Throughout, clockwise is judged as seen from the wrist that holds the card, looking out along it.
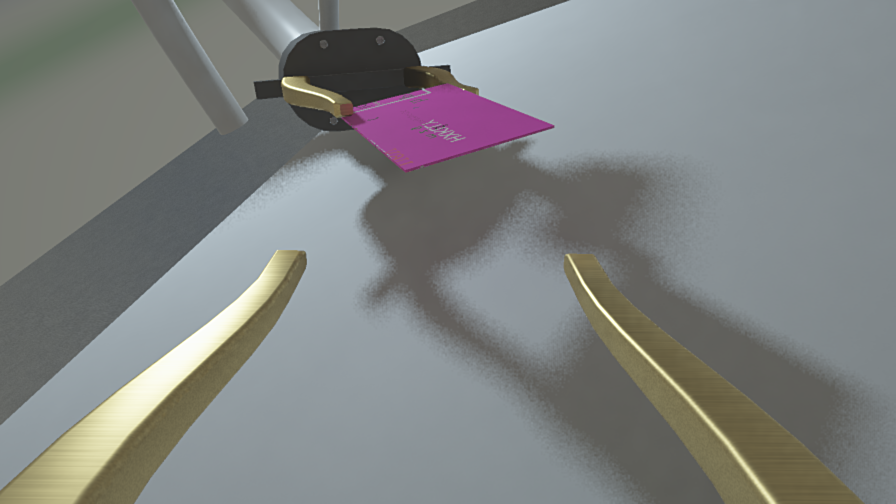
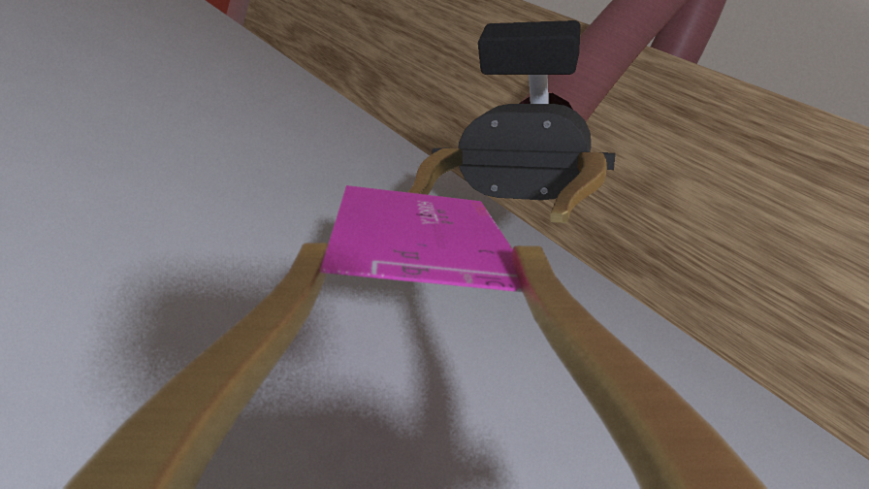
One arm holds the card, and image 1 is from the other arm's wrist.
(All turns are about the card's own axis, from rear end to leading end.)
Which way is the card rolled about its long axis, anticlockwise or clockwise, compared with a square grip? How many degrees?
7.1° clockwise
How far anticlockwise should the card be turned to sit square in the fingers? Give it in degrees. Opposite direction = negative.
7.1
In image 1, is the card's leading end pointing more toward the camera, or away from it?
toward
